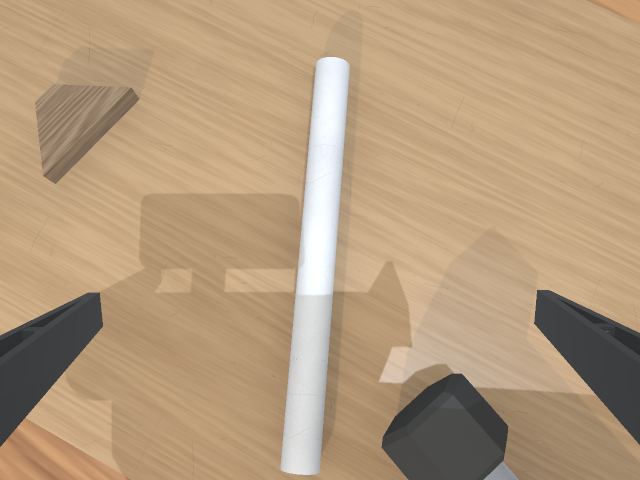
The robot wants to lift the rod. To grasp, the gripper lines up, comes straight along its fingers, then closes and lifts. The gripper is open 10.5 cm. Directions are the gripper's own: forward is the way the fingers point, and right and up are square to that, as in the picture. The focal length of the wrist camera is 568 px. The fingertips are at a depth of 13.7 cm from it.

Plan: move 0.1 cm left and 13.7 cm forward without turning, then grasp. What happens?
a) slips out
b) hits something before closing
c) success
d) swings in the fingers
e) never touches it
e

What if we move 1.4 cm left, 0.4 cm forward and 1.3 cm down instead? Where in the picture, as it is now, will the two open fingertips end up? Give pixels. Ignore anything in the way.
(57, 351) and (472, 349)

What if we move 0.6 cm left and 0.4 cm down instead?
(77, 324) and (508, 321)
